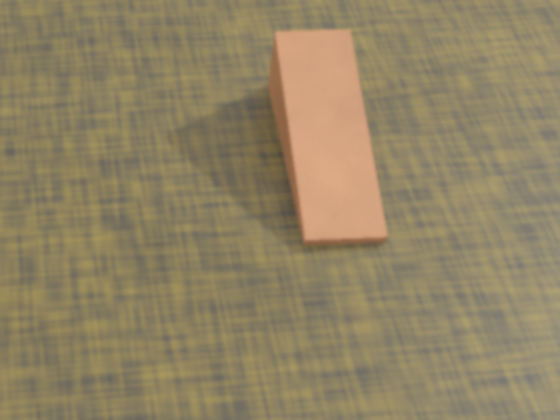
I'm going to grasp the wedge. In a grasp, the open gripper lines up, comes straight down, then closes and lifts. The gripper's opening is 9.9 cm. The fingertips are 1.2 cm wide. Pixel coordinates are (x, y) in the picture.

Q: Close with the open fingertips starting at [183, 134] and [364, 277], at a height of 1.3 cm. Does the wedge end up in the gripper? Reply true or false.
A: false
